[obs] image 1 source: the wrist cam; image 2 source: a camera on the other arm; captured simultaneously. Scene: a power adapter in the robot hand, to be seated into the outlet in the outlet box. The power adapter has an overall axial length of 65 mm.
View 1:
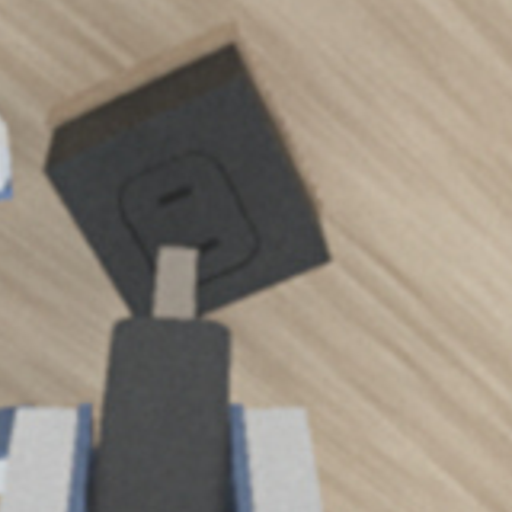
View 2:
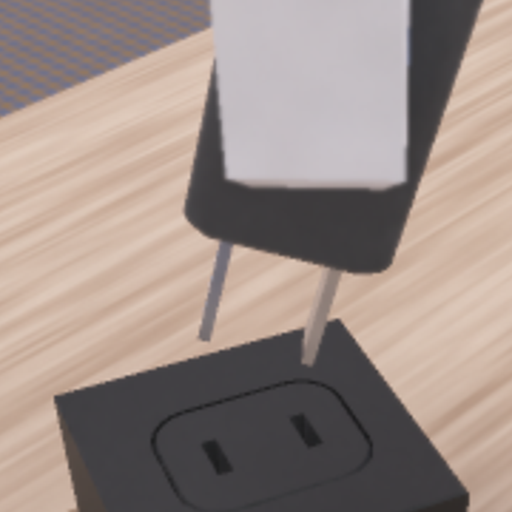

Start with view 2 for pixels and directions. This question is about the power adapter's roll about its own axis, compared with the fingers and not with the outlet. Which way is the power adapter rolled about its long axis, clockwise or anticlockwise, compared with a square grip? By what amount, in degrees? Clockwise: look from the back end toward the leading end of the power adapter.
0°

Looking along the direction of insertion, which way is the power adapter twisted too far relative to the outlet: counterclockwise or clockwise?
clockwise

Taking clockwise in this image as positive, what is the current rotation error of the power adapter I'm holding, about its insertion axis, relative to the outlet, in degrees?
+27°

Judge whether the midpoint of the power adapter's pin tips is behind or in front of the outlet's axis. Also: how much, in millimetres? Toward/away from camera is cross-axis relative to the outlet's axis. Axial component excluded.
in front, 2.3 mm

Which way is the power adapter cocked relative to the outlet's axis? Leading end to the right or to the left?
left

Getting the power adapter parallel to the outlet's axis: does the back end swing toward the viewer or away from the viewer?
away

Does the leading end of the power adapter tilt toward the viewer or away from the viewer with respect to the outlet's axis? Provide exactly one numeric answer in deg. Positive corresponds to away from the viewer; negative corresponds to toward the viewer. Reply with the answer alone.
6

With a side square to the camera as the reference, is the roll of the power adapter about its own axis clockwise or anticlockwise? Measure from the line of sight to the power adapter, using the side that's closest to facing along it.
anticlockwise
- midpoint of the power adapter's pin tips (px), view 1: [178, 275]
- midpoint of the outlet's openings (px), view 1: [188, 222]
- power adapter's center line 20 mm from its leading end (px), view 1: [171, 361]
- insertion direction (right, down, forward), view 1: [0.00, -0.56, 0.83]
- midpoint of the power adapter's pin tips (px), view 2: [257, 338]
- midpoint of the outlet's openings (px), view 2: [261, 443]
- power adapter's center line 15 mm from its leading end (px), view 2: [283, 242]
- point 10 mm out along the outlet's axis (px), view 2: [256, 384]
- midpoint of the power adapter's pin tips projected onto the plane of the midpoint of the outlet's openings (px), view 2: [267, 454]
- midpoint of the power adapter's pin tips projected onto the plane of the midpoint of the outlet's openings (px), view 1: [177, 226]

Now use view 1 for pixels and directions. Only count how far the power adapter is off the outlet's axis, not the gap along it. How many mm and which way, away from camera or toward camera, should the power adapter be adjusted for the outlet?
0.8 mm toward the camera.

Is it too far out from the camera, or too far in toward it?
Too far out from the camera, 0.8 mm.

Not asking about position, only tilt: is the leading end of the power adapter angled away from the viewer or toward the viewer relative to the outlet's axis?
toward
